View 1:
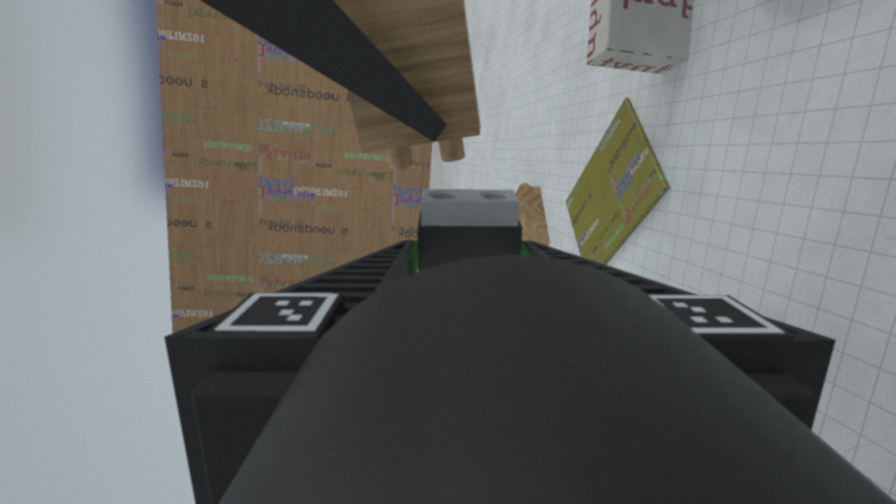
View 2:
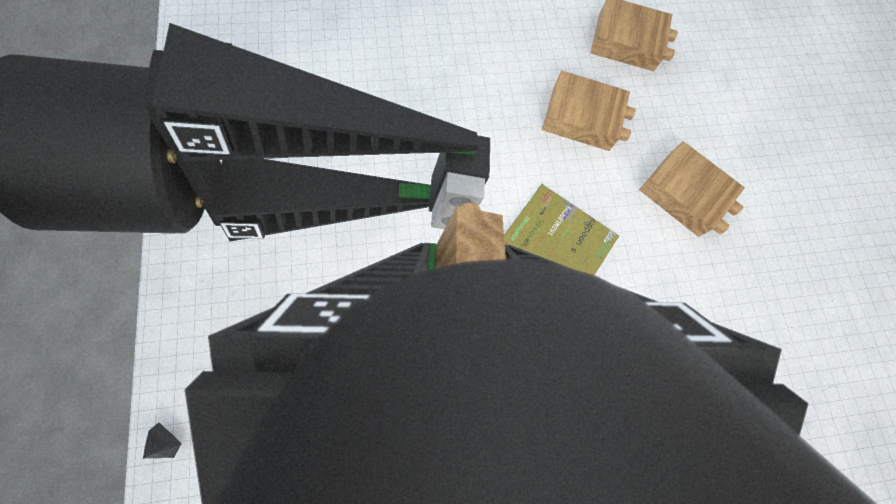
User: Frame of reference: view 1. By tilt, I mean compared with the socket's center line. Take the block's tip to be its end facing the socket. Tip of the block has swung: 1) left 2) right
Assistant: 2

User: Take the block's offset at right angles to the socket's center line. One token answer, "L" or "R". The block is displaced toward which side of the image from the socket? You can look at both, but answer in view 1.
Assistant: L

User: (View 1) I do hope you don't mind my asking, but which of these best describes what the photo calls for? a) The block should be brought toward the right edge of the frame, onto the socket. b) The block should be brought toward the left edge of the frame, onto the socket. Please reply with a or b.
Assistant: a

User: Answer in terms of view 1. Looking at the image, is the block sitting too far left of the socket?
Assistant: Yes
